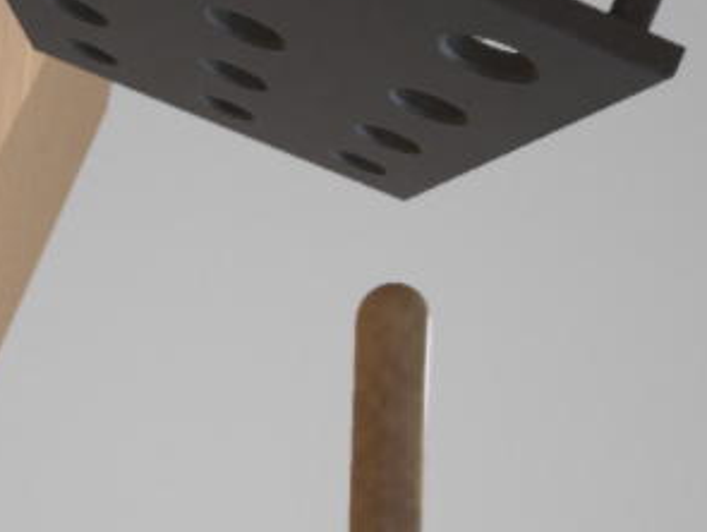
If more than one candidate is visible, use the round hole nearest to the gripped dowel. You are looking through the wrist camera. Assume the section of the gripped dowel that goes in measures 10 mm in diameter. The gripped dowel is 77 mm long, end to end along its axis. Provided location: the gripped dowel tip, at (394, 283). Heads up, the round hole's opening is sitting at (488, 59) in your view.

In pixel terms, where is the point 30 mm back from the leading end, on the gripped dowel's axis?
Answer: (386, 507)
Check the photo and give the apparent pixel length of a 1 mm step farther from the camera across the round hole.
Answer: 2.7
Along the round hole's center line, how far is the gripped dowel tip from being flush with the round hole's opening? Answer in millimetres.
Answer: 28.7 mm
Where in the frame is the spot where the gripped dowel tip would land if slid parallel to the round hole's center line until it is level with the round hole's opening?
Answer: (481, 66)
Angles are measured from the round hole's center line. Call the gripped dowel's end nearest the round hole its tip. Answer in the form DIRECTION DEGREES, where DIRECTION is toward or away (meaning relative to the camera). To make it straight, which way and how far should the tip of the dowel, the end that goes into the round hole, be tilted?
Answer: toward 3
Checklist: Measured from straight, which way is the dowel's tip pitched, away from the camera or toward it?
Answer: The tip is pitched 3° away from the camera.
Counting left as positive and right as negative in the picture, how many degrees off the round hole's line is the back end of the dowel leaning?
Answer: -20°
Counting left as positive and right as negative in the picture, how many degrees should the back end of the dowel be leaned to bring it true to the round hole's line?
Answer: 20°
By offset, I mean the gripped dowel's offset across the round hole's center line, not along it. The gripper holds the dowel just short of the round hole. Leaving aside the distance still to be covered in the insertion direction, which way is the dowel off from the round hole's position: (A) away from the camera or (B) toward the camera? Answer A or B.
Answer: A
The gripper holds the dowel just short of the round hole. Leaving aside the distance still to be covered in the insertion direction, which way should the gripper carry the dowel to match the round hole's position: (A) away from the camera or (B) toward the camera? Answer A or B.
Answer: B
